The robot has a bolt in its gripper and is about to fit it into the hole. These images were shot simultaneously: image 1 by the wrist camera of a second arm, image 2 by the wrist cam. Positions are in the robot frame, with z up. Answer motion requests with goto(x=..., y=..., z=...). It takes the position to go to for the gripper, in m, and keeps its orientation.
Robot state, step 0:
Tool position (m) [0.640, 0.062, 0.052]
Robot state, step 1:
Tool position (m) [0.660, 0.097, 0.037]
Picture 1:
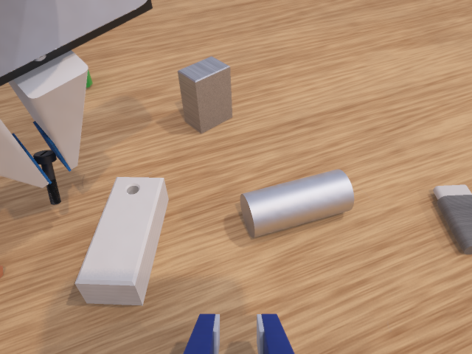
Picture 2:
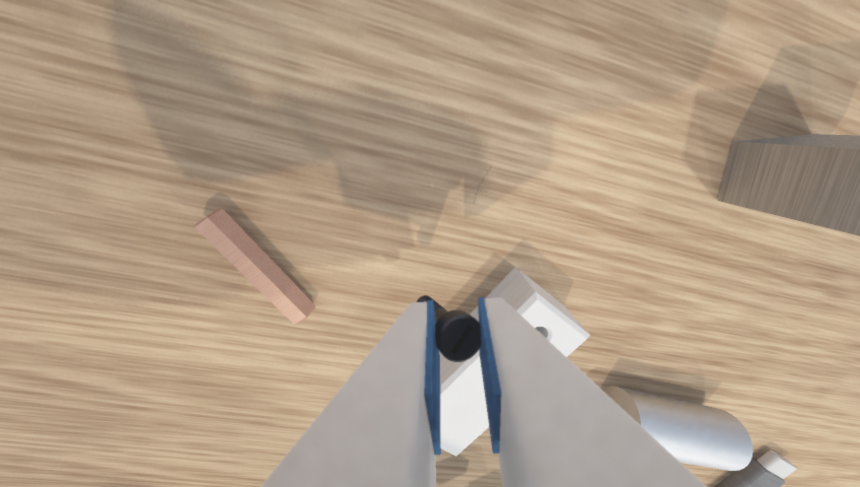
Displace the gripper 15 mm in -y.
goto(x=0.660, y=0.082, z=0.037)
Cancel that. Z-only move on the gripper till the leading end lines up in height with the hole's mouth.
goto(x=0.660, y=0.097, z=0.036)
